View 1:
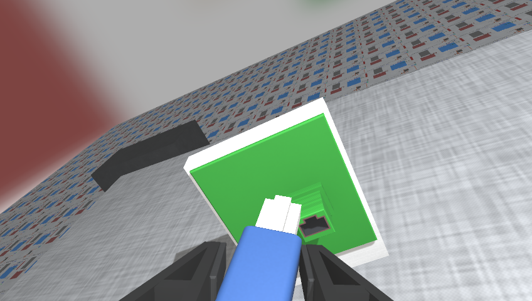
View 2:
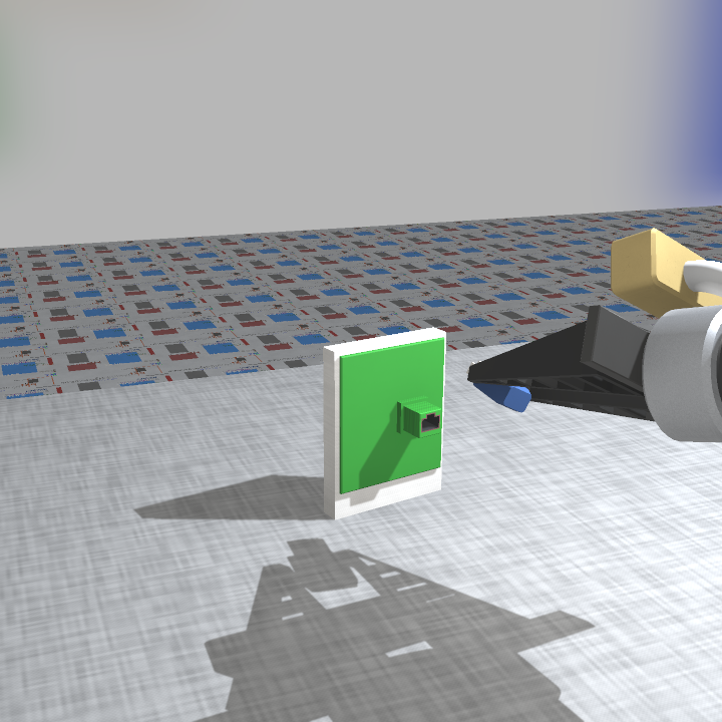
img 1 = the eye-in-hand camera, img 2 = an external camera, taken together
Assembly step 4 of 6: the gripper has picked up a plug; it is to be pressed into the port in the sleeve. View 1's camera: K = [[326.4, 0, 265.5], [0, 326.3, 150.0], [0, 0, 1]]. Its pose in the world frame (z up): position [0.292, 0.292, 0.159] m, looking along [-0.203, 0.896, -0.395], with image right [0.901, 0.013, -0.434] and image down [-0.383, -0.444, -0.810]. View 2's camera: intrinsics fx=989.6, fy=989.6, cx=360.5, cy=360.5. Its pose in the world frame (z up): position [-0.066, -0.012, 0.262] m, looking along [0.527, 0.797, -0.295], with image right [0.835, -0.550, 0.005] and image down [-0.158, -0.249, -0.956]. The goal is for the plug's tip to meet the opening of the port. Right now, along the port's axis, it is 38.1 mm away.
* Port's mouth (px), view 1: (314, 226)
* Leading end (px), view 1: (283, 208)
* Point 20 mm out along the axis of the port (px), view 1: (320, 257)
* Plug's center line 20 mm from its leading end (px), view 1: (268, 258)
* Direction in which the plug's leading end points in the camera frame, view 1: [0.24, -0.54, 0.81]
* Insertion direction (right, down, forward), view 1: [0.01, -0.44, 0.90]
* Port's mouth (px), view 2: (430, 423)
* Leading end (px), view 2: (477, 371)
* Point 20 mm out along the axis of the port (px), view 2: (452, 434)
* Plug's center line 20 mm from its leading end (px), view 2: (493, 382)
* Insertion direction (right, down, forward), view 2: [-0.55, -0.25, 0.80]
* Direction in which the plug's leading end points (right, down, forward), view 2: [-0.31, -0.29, 0.90]
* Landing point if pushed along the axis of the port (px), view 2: (434, 353)
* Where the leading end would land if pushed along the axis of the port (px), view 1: (280, 154)
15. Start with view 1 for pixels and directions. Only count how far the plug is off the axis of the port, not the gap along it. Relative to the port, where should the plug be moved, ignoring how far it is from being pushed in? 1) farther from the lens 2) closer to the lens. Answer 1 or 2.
1
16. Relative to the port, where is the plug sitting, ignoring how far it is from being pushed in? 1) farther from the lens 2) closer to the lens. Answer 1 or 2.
2
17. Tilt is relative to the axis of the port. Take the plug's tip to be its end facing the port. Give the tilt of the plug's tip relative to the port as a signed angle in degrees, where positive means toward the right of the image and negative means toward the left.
+14°
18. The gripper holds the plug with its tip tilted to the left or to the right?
The tip is tilted to the right.
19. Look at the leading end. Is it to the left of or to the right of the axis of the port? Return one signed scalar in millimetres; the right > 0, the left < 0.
-11
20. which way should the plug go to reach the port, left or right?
right
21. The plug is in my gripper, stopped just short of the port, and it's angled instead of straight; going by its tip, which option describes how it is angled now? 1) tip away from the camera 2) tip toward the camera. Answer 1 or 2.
2
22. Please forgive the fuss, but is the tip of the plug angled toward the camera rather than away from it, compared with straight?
Yes
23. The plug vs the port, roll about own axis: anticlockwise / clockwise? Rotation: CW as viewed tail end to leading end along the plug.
Clockwise
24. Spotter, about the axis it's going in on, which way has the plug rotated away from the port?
Clockwise
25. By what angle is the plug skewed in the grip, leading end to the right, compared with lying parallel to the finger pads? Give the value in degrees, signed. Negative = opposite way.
13
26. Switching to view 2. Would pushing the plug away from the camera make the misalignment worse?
No
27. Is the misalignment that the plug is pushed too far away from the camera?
No
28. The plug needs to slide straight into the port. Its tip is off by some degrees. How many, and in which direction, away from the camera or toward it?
13 degrees, away from the camera.
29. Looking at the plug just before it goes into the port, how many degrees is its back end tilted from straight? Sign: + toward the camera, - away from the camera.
+13°
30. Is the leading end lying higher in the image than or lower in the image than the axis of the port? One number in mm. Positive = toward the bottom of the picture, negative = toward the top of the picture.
-38
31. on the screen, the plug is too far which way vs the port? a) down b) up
b
